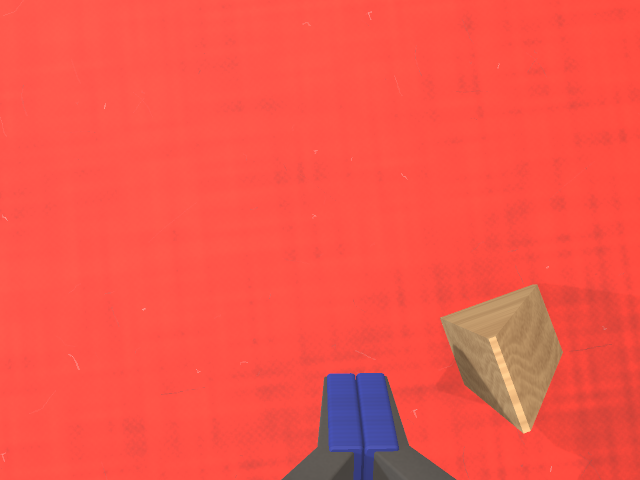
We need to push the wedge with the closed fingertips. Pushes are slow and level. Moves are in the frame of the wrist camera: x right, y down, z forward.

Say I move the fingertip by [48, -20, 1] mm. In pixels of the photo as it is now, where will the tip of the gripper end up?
[513, 330]

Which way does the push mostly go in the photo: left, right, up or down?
right

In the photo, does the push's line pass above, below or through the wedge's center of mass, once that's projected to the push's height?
Above it

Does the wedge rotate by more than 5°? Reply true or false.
true
